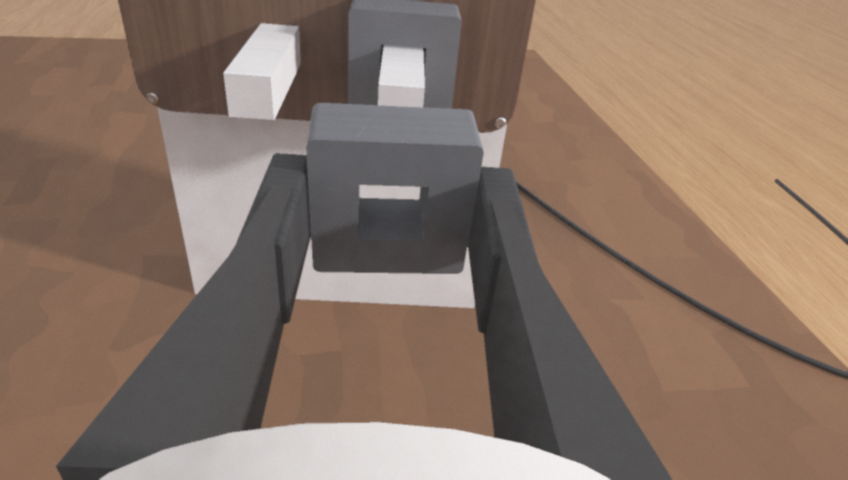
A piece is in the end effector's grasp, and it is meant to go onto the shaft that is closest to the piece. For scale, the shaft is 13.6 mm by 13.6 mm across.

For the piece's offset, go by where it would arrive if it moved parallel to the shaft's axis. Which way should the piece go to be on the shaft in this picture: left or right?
right
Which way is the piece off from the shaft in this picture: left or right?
left
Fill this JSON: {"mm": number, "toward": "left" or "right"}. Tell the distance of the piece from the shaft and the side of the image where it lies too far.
{"mm": 2, "toward": "left"}
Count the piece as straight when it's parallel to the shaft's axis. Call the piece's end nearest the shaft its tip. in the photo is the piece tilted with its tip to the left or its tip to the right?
left
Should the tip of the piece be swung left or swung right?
It should be swung right.
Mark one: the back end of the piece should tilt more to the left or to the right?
left
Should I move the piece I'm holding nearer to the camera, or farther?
I should move it nearer.
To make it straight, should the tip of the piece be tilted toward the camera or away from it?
The tip should be tilted 3.9° away from the camera.
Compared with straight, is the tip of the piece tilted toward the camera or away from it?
The tip is tilted 3.9° toward the camera.
